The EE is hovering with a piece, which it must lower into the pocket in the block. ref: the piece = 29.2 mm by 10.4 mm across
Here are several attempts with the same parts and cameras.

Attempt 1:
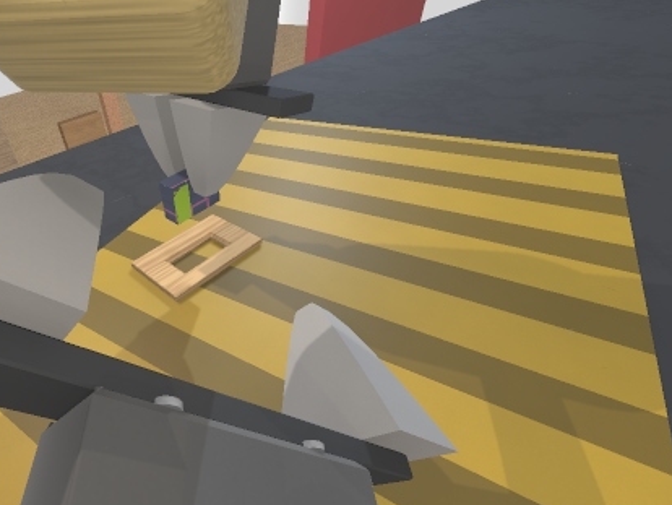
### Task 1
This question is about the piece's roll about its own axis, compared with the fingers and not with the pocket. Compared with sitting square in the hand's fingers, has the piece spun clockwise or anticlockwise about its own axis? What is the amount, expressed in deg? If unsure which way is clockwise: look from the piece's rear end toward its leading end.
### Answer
0.0°
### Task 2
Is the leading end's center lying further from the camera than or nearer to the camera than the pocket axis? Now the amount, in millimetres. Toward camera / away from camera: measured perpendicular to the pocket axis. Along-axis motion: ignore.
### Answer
0 mm
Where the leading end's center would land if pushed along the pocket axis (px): [198, 251]

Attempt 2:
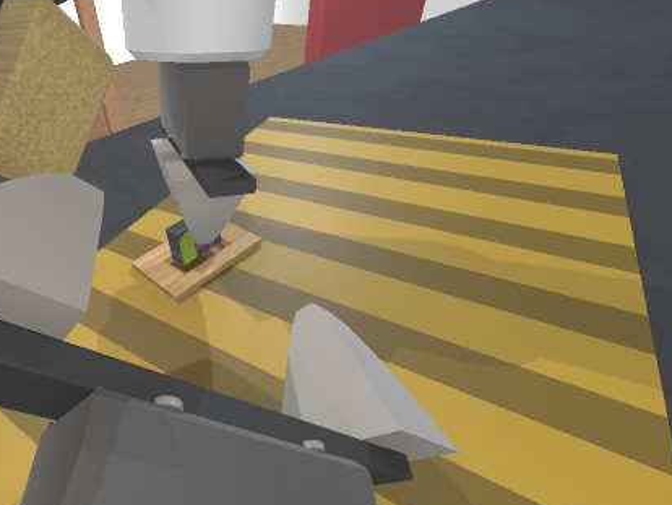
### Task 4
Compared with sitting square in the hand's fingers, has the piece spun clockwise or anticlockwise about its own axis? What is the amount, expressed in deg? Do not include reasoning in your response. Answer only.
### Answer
Anticlockwise, 27.0°
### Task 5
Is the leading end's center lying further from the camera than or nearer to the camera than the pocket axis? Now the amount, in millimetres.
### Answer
Further, 1 mm
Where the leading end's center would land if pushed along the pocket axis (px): [197, 251]

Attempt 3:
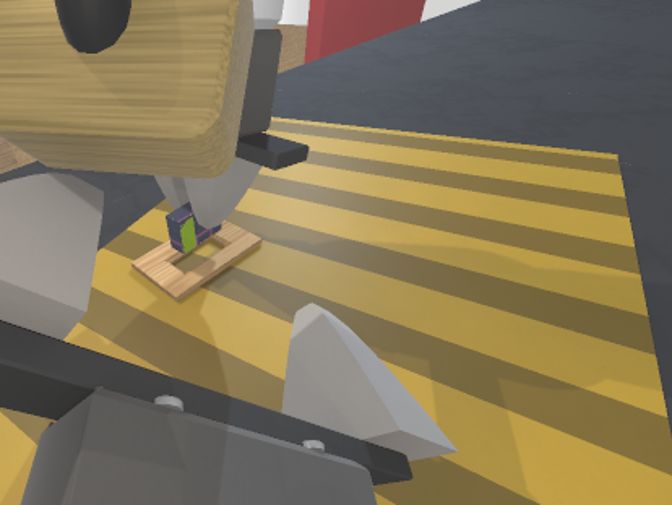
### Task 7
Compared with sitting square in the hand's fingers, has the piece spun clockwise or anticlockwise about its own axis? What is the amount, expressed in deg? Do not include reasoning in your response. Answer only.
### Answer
Anticlockwise, 3.7°
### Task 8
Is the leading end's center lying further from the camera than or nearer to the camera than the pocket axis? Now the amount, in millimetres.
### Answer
Nearer, 2 mm
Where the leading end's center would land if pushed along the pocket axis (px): [198, 253]
